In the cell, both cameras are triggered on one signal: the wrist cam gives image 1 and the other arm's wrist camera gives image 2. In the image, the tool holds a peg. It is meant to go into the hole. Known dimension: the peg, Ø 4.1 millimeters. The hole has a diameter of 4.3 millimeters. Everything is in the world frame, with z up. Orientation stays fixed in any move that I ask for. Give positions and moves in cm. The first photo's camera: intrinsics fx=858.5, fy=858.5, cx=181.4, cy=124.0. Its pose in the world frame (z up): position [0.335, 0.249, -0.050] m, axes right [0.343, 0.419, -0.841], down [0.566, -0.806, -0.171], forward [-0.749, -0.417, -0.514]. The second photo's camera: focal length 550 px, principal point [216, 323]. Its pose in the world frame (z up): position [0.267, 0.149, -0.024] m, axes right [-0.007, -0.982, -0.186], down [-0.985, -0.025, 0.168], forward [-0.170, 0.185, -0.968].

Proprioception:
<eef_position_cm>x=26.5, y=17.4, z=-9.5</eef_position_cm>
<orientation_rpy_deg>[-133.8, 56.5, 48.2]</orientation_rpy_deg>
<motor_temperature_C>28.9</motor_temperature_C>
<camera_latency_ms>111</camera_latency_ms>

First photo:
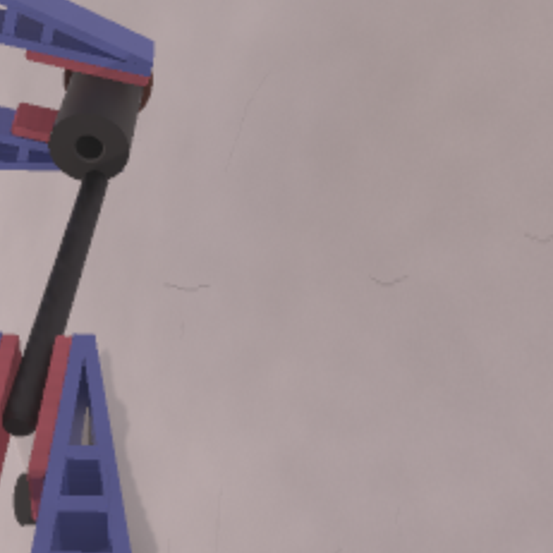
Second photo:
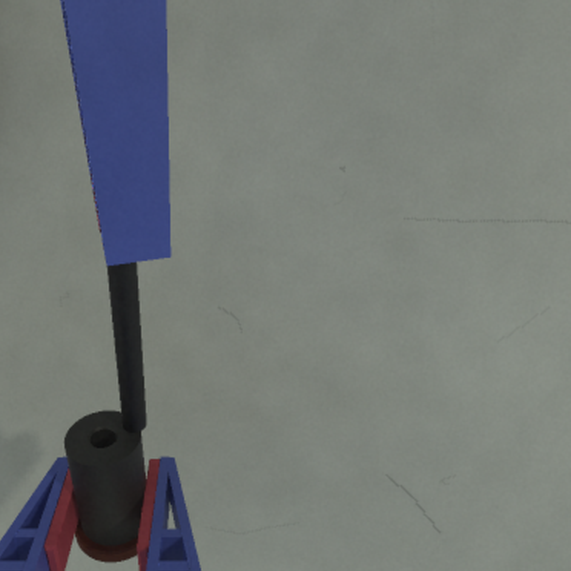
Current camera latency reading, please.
111 ms

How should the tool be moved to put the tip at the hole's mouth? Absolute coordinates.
x=26.4, y=17.9, z=-9.2
